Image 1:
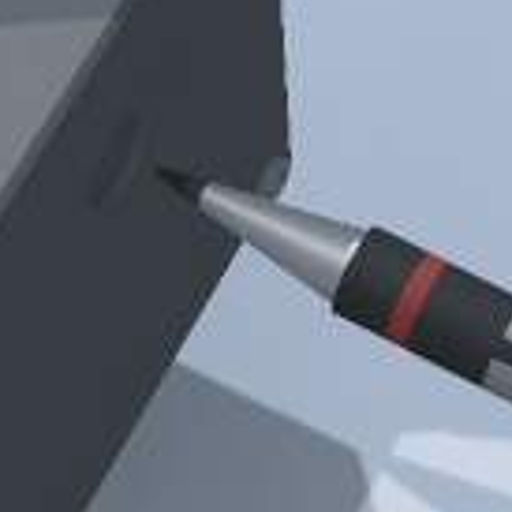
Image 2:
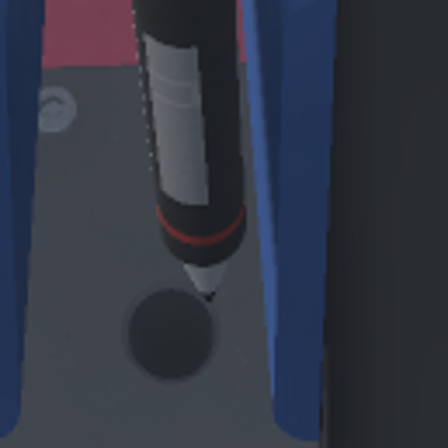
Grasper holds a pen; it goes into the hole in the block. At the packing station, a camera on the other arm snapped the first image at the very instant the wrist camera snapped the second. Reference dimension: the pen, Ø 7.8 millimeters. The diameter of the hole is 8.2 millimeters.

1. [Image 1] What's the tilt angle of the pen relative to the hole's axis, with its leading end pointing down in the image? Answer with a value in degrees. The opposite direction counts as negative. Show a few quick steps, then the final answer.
Leading end at [157, 170]
30 mm back along its center line: [485, 334]
If it were straight, that would be at [488, 329]
The difference has a component of 6.1 px down in the image
At about 12.7 px/mm, that's 6.1 / 12.7 = 0.5 mm
Its tail end leans asin(0.5 / 30) = 1° that way, so its leading end points up in the image
Answer: -1
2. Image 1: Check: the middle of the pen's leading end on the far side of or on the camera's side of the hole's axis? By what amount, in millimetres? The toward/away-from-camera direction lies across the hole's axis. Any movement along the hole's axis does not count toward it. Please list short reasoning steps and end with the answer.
Image 1: leading end at [157, 170], hole at [118, 163]
Image 2: leading end at [208, 298], hole at [170, 330]
Let g be the gap along the axis, d the offset away from image 1's camera, and s the offset downward in image 1
s ≈ -0.8 mm
In image 1 it looks 3.1 mm out along the axis: 0.96 g + 0.29 d = 3.1
In image 2 it looks 3.9 mm across the axis (right is positive): 0.97 d + 0.25 s = 3.9
Solving: g = 2.0 mm, d = 4.2 mm
Answer: 4.2 mm to the far side
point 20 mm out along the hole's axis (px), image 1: [341, 270]
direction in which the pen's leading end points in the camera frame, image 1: [-0.88, -0.45, 0.19]
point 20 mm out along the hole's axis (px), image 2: [161, 245]
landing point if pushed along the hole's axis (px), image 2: [209, 306]
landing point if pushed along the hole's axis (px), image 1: [136, 161]
